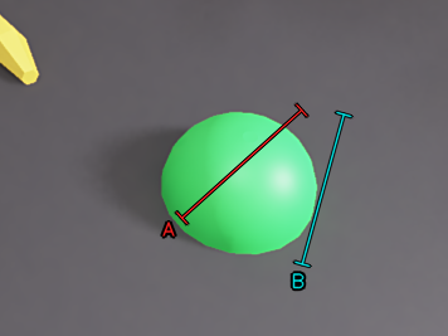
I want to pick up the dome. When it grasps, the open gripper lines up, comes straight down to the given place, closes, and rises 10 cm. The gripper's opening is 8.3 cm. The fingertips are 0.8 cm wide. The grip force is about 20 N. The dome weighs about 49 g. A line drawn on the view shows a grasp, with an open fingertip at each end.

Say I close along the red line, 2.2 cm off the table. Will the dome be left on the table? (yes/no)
yes
